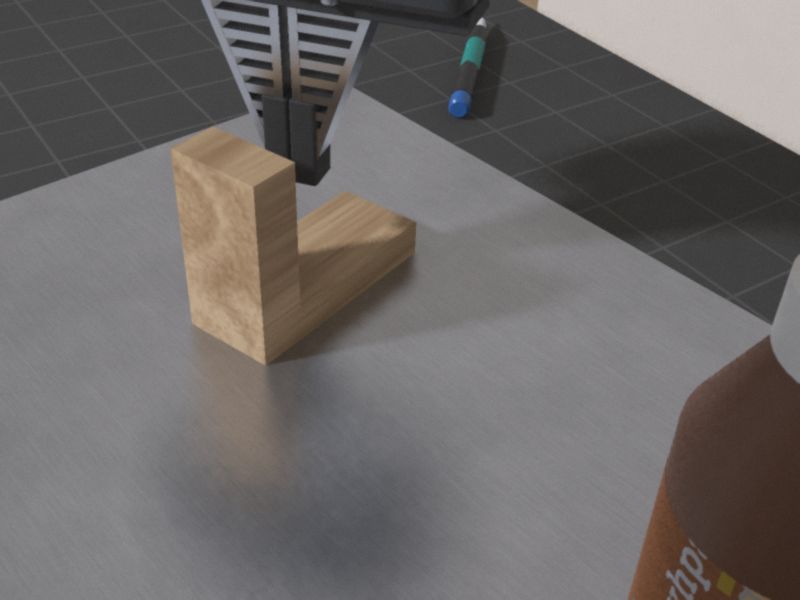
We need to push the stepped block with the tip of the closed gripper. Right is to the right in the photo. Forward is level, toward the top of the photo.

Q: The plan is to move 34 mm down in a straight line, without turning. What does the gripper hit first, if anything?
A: The stepped block
